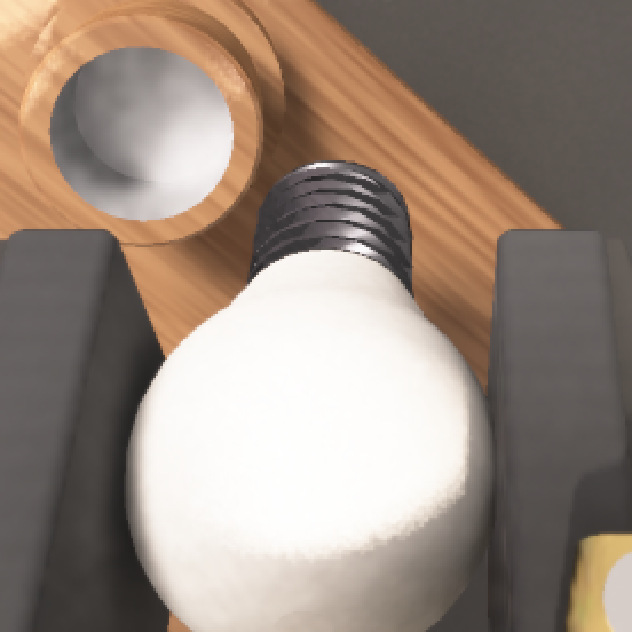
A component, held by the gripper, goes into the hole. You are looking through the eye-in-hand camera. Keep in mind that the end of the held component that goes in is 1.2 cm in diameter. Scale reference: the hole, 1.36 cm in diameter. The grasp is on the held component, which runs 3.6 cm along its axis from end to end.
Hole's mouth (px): [142, 135]
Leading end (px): [335, 221]
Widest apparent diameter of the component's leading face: 150 px
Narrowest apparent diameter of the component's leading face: 122 px
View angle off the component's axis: 35 degrees
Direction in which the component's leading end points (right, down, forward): [-0.04, -0.52, 0.85]
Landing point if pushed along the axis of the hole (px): [333, 211]
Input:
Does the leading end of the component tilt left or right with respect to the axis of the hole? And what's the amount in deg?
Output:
Right, 7 degrees
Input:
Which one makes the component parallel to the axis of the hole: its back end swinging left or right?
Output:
Right
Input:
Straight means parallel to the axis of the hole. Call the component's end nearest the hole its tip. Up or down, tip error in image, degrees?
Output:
Up 18°
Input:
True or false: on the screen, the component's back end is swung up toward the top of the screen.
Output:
False
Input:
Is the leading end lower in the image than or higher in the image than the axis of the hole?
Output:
Lower
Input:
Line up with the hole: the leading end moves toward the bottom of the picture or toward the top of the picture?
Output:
Up
